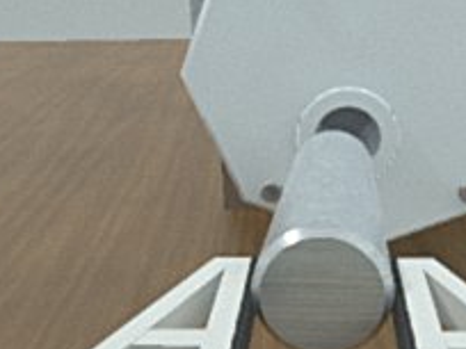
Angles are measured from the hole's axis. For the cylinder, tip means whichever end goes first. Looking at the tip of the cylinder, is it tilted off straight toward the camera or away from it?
Away

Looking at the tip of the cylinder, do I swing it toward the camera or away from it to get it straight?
Toward

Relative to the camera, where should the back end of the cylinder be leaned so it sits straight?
Away from the camera

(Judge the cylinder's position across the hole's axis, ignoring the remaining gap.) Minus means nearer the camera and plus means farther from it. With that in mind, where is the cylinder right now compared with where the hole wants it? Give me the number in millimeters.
-1.8 mm

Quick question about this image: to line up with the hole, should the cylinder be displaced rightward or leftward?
It should be displaced rightward.

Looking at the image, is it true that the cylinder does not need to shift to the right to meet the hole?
No

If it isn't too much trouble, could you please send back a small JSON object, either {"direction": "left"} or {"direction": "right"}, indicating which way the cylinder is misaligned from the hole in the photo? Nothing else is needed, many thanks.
{"direction": "left"}
